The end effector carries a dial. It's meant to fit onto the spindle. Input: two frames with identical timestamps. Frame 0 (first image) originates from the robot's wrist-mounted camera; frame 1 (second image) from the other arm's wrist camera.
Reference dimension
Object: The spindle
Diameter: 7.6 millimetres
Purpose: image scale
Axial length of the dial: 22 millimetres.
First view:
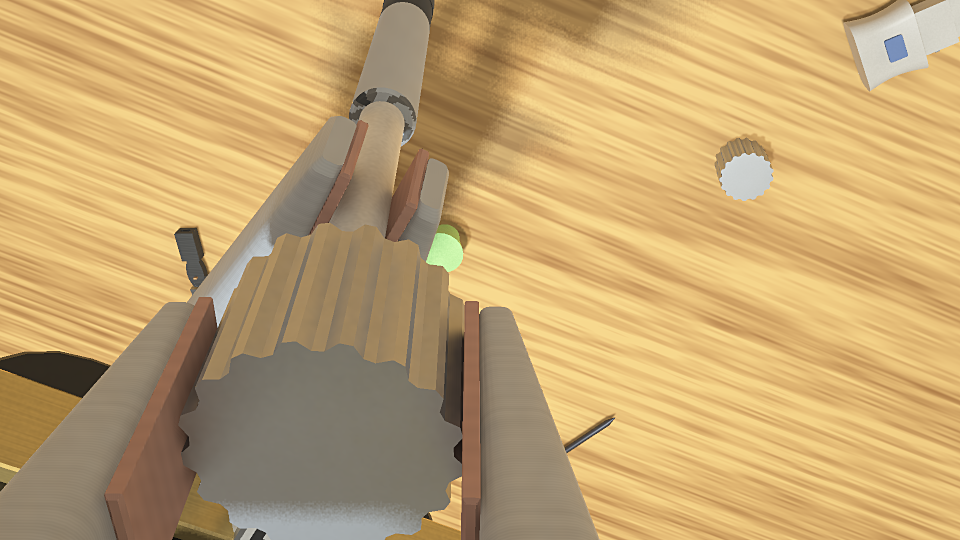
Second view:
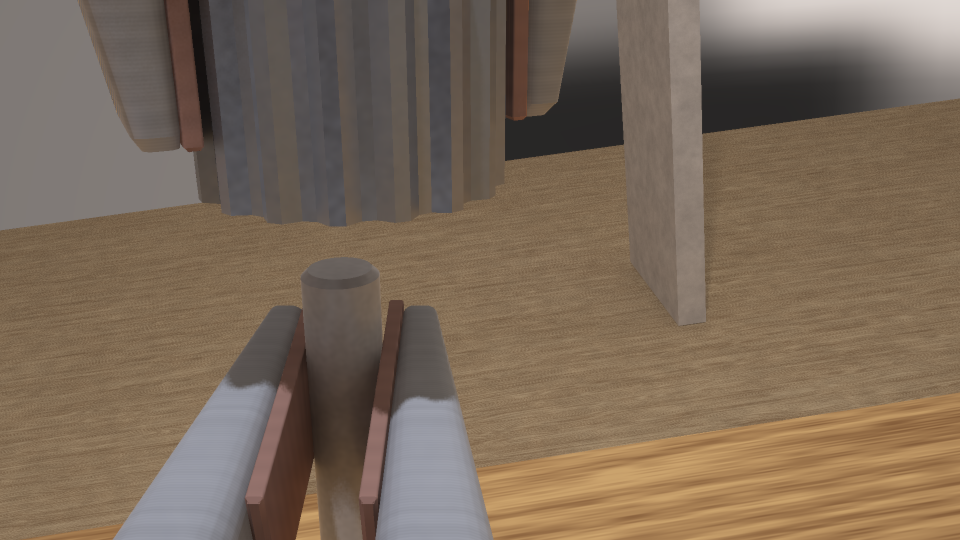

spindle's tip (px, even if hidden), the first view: [349, 265]
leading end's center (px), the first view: [349, 325]
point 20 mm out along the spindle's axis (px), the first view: [325, 365]
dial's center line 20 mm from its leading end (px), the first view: [324, 444]
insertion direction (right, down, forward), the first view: [-0.01, -0.53, 0.85]
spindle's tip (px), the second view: [339, 267]
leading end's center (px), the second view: [353, 180]
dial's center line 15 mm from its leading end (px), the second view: [344, 8]
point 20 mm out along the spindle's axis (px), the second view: [327, 56]
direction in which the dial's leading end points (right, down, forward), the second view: [0.00, 0.94, 0.35]
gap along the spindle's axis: 9 mm
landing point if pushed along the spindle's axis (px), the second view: [358, 274]
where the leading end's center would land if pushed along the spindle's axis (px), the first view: [358, 282]
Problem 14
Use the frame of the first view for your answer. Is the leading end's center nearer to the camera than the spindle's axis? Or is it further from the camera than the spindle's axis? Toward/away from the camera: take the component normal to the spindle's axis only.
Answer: further
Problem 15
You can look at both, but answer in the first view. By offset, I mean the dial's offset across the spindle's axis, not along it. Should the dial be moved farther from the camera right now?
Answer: No
